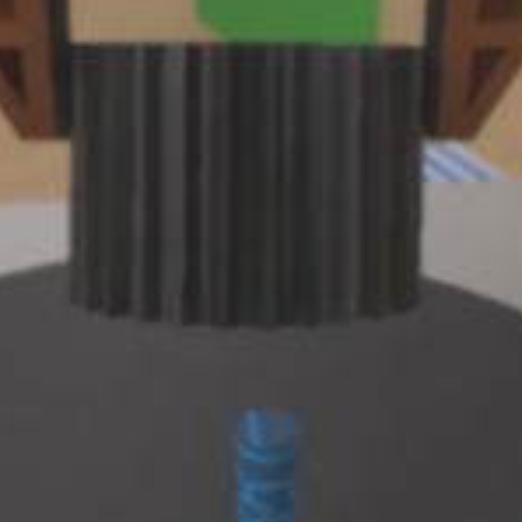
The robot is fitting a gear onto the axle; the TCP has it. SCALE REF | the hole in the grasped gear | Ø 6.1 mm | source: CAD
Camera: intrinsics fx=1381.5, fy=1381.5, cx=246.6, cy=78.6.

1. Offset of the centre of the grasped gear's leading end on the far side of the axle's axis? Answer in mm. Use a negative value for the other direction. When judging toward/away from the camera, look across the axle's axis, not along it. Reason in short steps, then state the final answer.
Leading end at [245, 296], axle at [267, 428]
Gap along the axis ≈ 16.1 mm
Pushed straight on, it lands at [245, 440]
Its miss has a component of 12.8 px to the near side
Scale that way ≈ 7.19 px/mm
Offset = 12.8 / 7.19 = 1.8 mm
Final answer: -1.8
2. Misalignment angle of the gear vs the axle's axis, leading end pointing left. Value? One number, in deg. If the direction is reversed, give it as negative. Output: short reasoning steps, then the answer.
Leading end at [245, 296]
20 mm back along its center line: [247, 67]
If it were straight, that would be at [245, 91]
The difference has a component of 1.2 px right
At about 11.9 px/mm, that's 1.2 / 11.9 = 0.1 mm
Its top leans asin(0.1 / 20) = 0° that way
Final answer: 0
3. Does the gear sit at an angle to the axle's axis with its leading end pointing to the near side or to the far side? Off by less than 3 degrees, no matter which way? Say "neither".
near side
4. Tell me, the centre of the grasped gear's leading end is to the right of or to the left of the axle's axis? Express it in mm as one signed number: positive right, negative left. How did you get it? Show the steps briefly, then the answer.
Leading end at [245, 296], axle at [267, 428]
Gap along the axis ≈ 16.1 mm
Pushed straight on, it lands at [245, 440]
Its miss has a component of 21.7 px left
Scale that way ≈ 10.76 px/mm
Offset = 21.7 / 10.76 = 2.0 mm
Final answer: -2.0
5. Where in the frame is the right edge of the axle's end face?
[297, 428]
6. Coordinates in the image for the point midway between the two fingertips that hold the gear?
[247, 126]
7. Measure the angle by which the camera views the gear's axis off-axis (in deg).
80 degrees
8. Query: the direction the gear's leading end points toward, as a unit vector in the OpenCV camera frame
[-0.01, 1.00, 0.01]
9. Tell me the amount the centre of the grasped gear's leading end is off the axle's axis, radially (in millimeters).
2.7 mm
